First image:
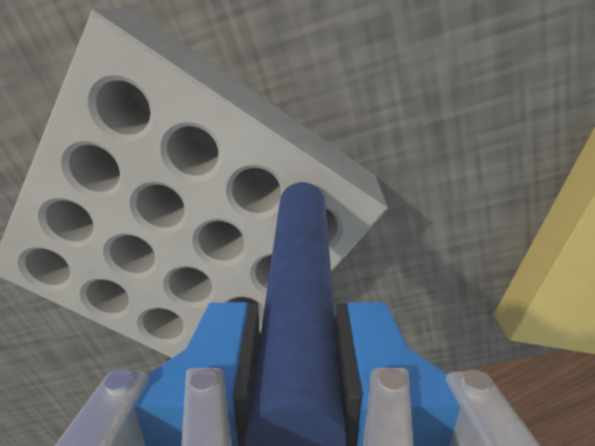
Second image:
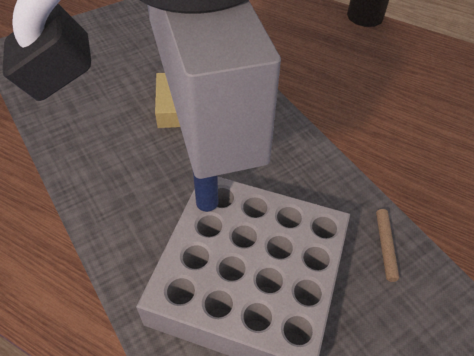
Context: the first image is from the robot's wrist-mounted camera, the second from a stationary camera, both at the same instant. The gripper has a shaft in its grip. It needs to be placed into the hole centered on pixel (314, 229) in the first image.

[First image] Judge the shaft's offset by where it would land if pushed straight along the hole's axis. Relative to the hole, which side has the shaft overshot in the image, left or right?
Left
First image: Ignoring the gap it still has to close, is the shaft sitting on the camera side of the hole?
Yes
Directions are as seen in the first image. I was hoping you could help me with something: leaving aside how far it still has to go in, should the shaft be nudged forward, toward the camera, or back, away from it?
back
